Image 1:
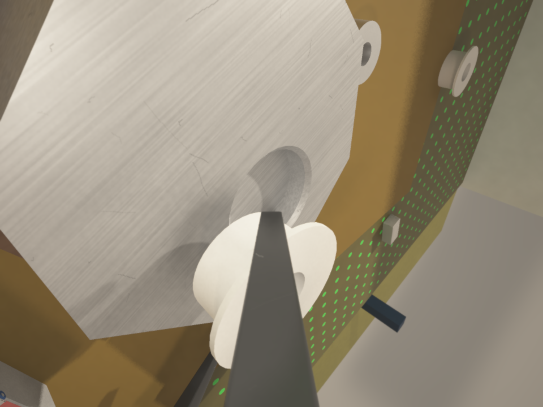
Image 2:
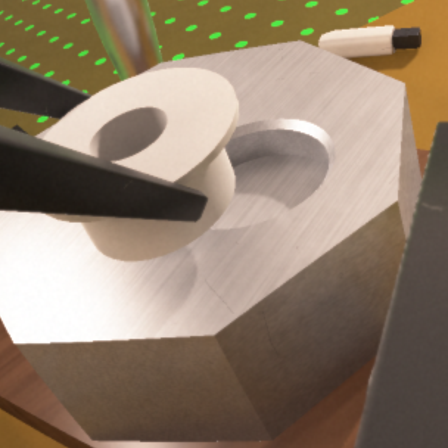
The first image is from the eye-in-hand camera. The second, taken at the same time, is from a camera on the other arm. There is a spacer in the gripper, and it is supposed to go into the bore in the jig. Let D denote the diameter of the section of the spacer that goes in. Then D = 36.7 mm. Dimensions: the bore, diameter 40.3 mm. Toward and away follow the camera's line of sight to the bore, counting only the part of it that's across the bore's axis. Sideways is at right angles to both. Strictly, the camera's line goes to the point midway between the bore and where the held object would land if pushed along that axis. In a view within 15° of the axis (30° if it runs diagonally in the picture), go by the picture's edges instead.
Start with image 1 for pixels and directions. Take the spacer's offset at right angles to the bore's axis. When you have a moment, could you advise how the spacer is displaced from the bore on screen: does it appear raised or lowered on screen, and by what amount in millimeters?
Lowered, 24 mm
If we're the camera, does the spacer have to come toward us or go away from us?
away from us
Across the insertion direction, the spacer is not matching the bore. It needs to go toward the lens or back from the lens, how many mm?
Back from the lens, 10 mm.
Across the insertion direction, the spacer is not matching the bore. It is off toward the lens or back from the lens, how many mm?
Toward the lens, 10 mm.
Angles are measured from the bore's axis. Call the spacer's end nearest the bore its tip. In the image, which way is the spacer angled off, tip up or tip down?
Tip up
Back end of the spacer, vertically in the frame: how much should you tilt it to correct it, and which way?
3°, up
